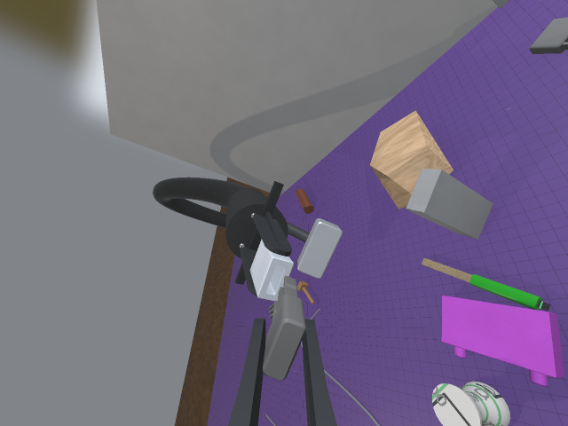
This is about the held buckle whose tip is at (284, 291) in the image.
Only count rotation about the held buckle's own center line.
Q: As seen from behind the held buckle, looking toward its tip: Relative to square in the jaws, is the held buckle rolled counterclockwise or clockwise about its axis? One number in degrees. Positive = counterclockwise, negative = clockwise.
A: -20
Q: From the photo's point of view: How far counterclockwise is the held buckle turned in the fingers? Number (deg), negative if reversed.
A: -20
